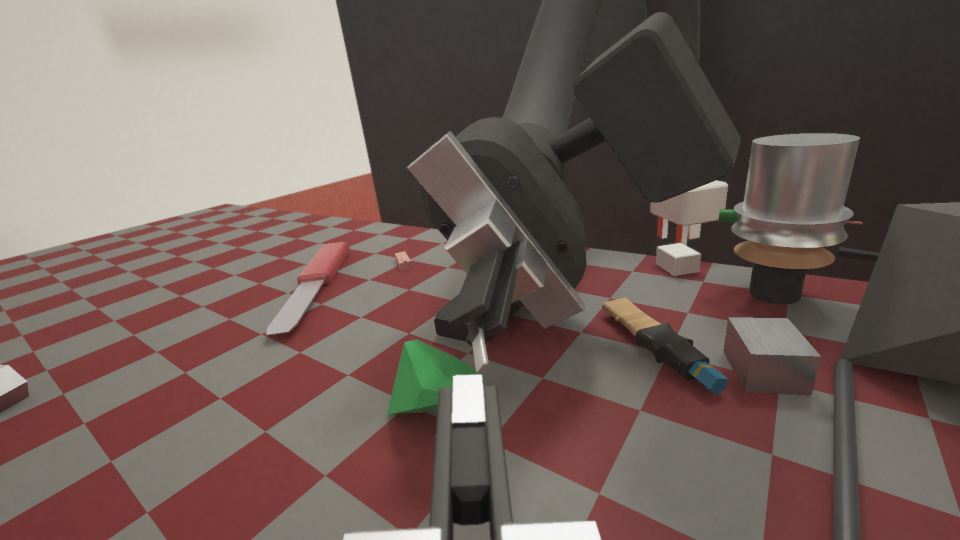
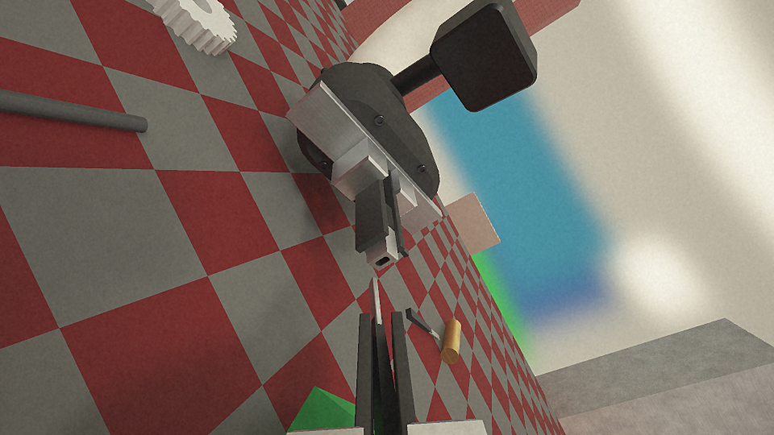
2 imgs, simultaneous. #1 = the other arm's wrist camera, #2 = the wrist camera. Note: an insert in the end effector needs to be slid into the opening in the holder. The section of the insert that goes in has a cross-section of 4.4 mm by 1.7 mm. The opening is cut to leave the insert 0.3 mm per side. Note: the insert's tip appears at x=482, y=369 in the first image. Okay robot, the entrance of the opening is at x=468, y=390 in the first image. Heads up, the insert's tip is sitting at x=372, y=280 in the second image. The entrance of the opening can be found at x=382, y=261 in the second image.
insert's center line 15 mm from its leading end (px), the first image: x=477, y=337
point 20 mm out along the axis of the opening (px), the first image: x=466, y=342
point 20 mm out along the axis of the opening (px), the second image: x=386, y=309
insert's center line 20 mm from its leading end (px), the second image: x=378, y=338
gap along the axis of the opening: 10.0 mm
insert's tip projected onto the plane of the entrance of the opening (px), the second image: x=371, y=258
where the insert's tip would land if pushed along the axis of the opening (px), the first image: x=484, y=395
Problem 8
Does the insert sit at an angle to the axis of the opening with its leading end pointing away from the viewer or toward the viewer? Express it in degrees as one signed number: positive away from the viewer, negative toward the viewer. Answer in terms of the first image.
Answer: 0.4
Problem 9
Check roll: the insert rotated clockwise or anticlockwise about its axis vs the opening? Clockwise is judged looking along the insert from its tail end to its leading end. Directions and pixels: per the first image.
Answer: anticlockwise
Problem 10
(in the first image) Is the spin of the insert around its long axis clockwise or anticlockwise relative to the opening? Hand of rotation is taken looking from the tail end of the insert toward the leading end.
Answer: anticlockwise
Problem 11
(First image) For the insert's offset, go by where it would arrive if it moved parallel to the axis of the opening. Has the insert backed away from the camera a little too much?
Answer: Yes
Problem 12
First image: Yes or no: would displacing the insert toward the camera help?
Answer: Yes
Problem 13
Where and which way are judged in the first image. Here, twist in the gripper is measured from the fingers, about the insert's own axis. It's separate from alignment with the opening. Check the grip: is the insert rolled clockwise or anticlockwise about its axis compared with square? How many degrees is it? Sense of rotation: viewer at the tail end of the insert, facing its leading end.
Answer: 19.7 deg clockwise
